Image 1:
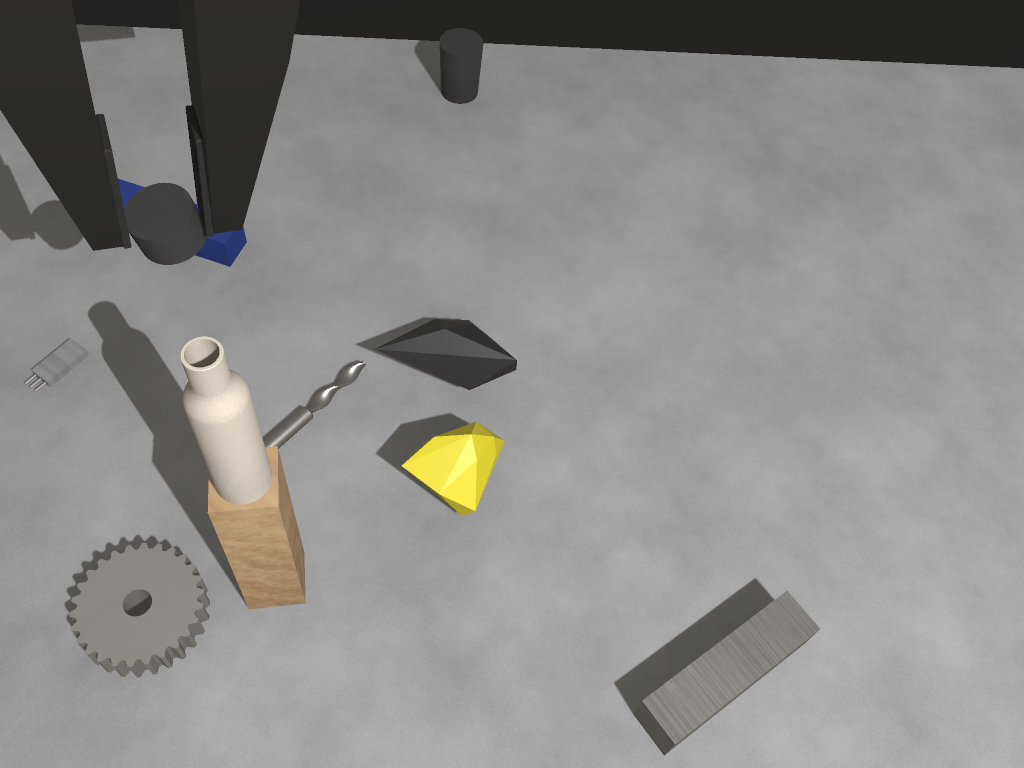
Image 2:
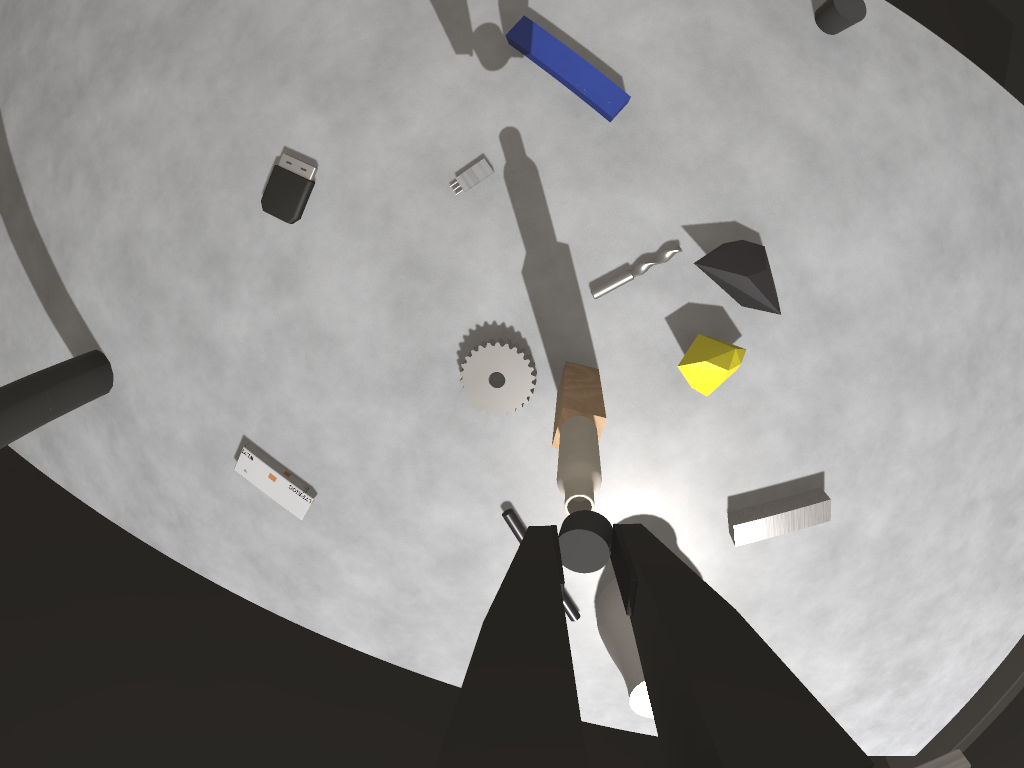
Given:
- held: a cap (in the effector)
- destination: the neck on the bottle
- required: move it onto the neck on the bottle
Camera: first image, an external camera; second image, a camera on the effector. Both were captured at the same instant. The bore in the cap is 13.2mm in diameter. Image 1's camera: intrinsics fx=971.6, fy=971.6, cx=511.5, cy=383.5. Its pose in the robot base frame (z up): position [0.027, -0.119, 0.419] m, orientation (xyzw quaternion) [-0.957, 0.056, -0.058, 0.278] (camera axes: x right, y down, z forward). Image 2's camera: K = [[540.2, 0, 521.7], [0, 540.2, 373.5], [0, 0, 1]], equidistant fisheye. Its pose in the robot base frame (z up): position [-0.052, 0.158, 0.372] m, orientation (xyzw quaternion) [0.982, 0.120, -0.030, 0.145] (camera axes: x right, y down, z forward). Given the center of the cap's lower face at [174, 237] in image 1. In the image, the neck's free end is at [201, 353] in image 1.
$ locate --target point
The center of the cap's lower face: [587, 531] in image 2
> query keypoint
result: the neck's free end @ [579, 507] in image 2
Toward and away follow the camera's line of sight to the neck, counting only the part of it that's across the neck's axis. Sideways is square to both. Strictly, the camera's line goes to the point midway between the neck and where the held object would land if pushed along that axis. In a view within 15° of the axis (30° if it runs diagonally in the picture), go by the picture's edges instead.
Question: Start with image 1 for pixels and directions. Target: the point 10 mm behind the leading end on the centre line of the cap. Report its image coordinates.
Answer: [160, 214]
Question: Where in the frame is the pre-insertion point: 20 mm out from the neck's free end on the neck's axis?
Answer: [188, 311]
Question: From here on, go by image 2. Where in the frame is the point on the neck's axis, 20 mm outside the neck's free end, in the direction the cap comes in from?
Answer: [579, 533]
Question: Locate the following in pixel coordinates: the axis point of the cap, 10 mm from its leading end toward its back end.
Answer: [582, 549]
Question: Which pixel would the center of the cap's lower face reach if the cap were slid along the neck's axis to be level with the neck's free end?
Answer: [585, 481]
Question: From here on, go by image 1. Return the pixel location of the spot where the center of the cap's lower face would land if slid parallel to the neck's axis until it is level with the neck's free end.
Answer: [200, 319]
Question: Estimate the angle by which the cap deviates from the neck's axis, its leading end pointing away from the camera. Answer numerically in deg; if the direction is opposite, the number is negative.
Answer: 3
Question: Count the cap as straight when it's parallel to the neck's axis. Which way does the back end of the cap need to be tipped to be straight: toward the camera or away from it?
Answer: The back end needs to be tipped away from the camera.
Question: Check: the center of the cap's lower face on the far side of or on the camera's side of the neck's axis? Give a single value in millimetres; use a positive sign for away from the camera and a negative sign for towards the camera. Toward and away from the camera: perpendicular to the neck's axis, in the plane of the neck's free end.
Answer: 12
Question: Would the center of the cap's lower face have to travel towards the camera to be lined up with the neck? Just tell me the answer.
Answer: yes
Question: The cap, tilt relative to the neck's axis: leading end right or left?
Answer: right
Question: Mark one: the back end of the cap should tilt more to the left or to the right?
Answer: right
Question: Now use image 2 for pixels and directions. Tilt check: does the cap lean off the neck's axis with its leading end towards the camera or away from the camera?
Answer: towards
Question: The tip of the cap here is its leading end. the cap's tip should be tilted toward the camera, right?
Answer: no
